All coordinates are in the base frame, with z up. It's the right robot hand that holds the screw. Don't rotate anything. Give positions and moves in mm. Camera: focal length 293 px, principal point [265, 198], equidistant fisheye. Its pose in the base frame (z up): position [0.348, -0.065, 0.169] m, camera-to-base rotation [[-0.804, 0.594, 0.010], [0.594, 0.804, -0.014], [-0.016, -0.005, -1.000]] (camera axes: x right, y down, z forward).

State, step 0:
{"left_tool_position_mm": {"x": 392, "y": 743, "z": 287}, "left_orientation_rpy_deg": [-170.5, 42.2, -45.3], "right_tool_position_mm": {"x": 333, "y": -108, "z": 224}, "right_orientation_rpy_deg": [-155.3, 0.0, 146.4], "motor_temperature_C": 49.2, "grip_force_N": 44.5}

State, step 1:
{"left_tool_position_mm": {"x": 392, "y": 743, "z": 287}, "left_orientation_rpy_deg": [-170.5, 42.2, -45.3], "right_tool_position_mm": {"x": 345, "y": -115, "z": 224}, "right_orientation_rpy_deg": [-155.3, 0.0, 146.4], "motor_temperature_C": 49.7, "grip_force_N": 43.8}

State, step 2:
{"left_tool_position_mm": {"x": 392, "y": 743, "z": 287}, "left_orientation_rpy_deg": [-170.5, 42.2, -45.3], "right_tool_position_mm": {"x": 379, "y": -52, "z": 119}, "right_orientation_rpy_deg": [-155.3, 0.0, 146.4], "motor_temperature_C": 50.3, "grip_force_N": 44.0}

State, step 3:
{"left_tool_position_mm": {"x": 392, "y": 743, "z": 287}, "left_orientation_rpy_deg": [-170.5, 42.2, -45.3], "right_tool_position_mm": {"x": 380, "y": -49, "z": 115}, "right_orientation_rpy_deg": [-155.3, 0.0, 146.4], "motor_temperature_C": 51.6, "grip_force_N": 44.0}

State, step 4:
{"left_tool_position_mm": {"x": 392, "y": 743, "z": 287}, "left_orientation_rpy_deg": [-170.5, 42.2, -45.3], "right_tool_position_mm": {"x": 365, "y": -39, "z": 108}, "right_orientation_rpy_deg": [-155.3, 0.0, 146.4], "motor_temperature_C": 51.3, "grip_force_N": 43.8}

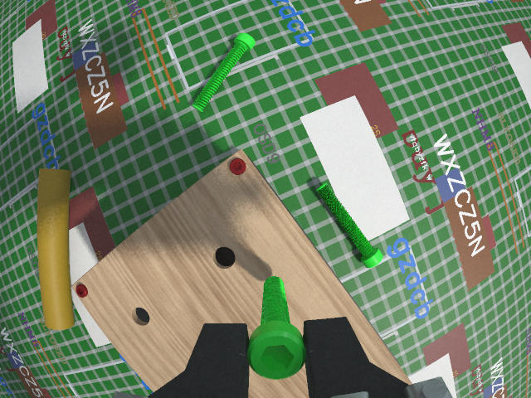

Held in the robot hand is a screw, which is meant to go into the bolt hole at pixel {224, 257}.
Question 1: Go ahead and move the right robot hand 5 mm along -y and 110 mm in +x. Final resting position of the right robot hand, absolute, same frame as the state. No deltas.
{"x": 475, "y": -44, "z": 108}
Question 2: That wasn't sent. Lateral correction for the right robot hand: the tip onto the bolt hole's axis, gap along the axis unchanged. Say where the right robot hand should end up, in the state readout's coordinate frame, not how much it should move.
{"x": 376, "y": -59, "z": 108}
